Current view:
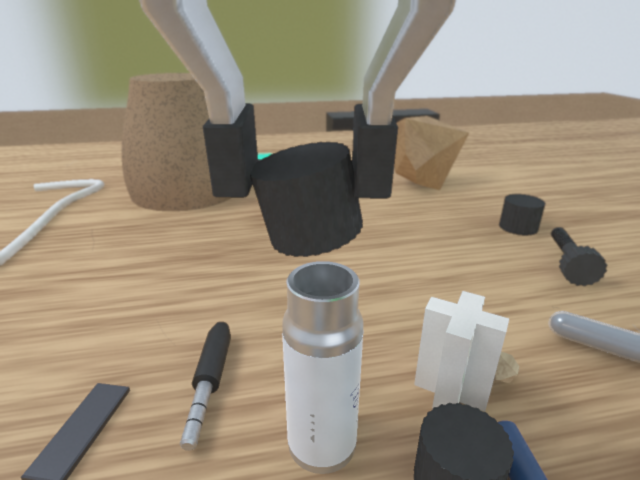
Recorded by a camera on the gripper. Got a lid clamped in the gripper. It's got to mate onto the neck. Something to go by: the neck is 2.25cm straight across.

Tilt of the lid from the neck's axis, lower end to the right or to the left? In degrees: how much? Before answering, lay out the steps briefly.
Lower end at (316, 231)
20 mm back along its center line: (301, 171)
If it were straight, that would be at (316, 169)
The difference has a component of 14.6 px to the left
At about 3.46 px/mm, that's 14.6 / 3.46 = 4.2 mm
Its top leans asin(4.2 / 20) = 12° that way, so its lower end points to the right
So: right, 12°

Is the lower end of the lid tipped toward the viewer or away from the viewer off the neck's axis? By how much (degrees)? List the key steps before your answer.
If it were straight, the lid would be seen about 64° from end-on
It's seen about 62° from end-on
Its top leans 64 - 62 = 2° toward the viewer, so its lower end points away from the viewer
So: away, 2°

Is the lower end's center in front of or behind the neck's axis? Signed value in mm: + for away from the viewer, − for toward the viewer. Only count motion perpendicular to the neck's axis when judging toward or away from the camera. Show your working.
Lower end at (316, 231), neck at (323, 279)
Gap along the axis ≈ 12.3 mm
Pushed straight on, it lands at (316, 265)
Its miss has a component of 14.0 px away from the viewer
Scale that way ≈ 1.67 px/mm
Offset = 14.0 / 1.67 = 8.4 mm
So: 8.4

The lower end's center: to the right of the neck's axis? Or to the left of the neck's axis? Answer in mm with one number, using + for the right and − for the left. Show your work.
Lower end at (316, 231), neck at (323, 279)
Gap along the axis ≈ 12.3 mm
Pushed straight on, it lands at (316, 265)
Its miss has a component of 6.4 px to the left
Scale that way ≈ 3.16 px/mm
Offset = 6.4 / 3.16 = 2.0 mm
So: -2.0
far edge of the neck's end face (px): (322, 261)
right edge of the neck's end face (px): (358, 279)
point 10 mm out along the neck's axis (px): (323, 250)
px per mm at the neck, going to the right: 3.2
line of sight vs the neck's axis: 57°
